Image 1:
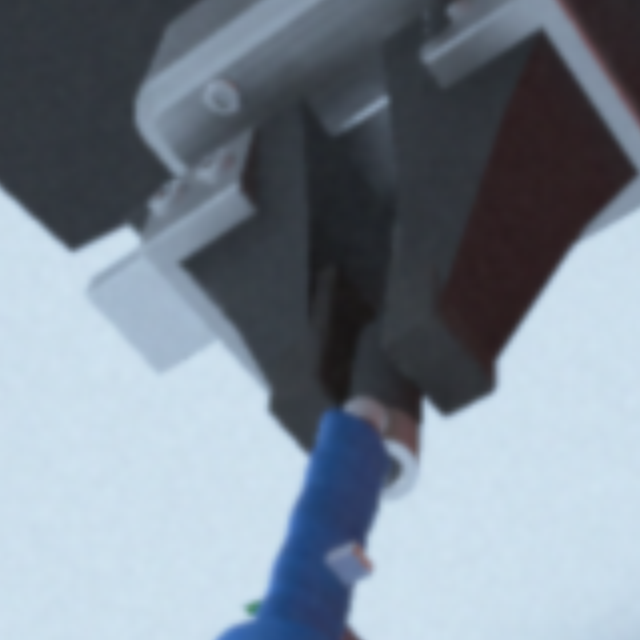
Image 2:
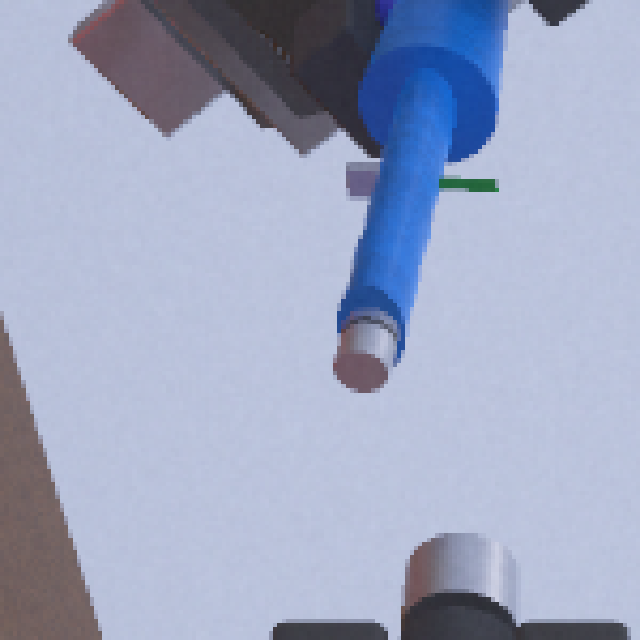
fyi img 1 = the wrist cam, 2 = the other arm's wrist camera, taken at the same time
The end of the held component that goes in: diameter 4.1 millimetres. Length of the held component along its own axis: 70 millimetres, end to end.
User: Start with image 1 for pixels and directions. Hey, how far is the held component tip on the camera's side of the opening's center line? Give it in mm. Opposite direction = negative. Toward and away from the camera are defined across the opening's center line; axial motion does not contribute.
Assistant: +13.1
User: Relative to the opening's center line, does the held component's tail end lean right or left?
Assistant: left
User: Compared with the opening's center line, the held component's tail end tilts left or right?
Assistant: left
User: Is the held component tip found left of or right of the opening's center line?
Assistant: left
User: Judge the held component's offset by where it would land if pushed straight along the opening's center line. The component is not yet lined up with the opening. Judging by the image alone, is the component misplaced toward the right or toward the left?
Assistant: Toward the left
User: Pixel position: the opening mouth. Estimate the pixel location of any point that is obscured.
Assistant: (379, 471)
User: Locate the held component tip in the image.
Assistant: (365, 415)
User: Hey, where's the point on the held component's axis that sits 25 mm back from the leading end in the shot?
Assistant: (309, 598)
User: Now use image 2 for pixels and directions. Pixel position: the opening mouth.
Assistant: (462, 573)
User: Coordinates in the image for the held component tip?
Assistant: (360, 372)
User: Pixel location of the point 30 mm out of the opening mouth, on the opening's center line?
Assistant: (477, 321)
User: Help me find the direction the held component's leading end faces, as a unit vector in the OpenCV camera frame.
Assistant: [-0.08, 0.69, -0.72]
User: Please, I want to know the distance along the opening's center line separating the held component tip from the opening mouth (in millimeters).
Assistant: 8.7 mm
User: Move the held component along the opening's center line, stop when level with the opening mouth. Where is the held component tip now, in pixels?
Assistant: (349, 453)
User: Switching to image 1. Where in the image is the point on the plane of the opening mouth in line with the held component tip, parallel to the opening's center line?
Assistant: (372, 361)
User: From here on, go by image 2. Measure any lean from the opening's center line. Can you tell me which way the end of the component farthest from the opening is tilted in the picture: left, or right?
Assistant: Right
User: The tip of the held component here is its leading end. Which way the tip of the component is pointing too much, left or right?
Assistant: It points too much to the left.
